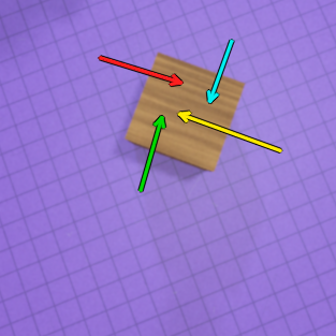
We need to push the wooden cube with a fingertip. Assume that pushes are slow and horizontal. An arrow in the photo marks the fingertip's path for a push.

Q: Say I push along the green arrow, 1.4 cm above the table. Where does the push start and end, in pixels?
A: From [140, 190] to [161, 117]

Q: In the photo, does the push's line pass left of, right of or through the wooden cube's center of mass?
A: Left of it

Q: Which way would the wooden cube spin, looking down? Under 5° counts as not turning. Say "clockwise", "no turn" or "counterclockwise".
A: clockwise
